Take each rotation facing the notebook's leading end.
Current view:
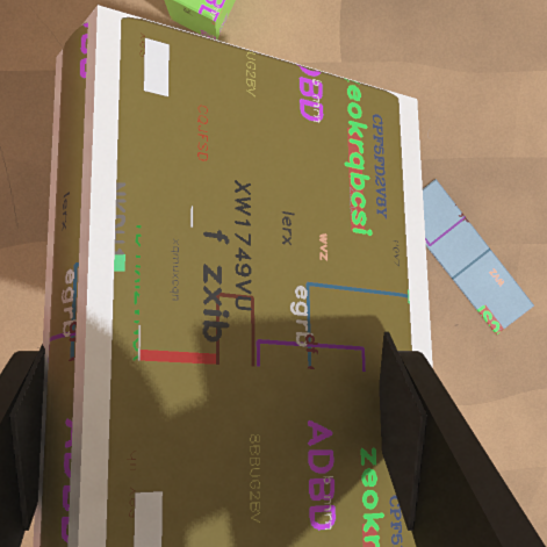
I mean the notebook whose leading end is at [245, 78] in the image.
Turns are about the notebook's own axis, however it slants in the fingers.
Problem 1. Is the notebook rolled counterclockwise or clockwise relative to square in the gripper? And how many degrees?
counterclockwise, 30 deg
